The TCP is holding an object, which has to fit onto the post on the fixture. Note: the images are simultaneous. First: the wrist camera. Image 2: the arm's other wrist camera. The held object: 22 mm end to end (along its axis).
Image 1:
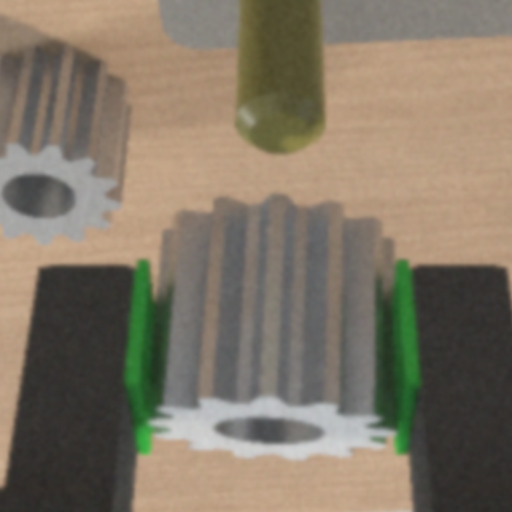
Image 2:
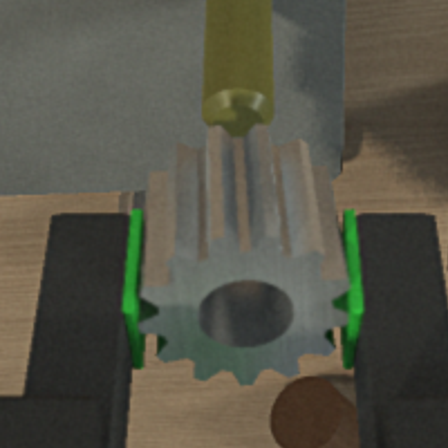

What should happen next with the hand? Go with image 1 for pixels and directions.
Tilt the object's tail end 3° to the right and 14° toward the viewer, pivoting on its leading end. Move the object 1.2 mm toward the viewer. Then push it straight on.
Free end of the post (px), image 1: [280, 134]
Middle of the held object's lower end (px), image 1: [278, 241]
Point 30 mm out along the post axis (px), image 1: [281, 343]
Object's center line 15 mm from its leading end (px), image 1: [272, 366]
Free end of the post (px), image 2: [237, 122]
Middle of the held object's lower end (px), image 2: [238, 199]
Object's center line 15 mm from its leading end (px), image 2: [243, 273]
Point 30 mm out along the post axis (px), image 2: [236, 291]
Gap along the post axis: 15.5 mm
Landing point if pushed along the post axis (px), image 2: [239, 116]
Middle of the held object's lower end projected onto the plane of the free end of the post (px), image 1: [278, 141]
